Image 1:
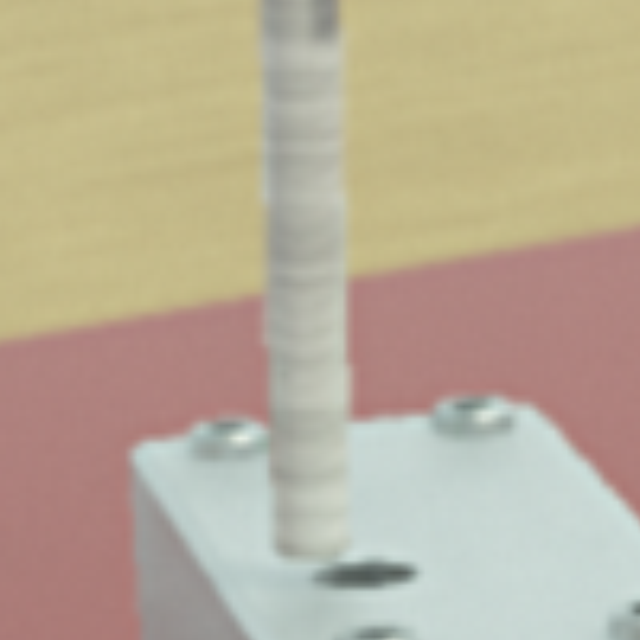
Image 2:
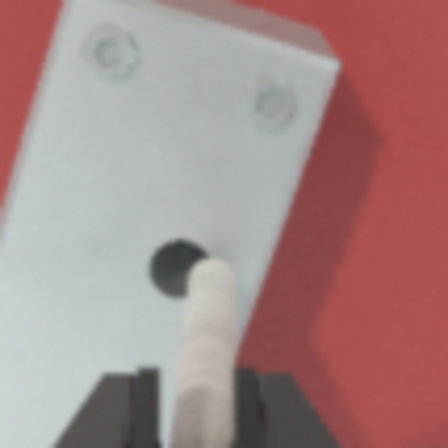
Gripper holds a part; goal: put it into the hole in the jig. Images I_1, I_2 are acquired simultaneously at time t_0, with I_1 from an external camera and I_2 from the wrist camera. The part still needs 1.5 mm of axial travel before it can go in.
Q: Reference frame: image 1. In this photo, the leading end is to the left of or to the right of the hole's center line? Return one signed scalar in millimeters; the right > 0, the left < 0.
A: -3.1
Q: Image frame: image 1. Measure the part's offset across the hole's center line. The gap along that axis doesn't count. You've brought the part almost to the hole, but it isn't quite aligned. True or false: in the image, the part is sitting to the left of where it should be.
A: True
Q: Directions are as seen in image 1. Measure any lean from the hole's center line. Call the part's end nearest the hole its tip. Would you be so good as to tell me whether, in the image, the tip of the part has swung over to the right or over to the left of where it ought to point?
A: It has swung 2° over to the left.
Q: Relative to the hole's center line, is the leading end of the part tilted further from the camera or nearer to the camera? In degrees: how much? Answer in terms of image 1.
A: 1° nearer
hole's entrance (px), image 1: (364, 575)
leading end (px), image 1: (311, 557)
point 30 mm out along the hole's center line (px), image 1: (340, 67)
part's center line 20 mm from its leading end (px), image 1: (304, 218)
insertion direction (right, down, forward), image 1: [0.06, 0.94, 0.34]
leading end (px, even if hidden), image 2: (213, 279)
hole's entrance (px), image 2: (180, 269)
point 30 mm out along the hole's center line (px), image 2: (175, 395)
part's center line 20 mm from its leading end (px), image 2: (207, 359)
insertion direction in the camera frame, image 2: [0.00, -0.29, 0.96]
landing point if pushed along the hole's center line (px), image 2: (213, 274)
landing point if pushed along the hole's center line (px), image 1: (312, 582)
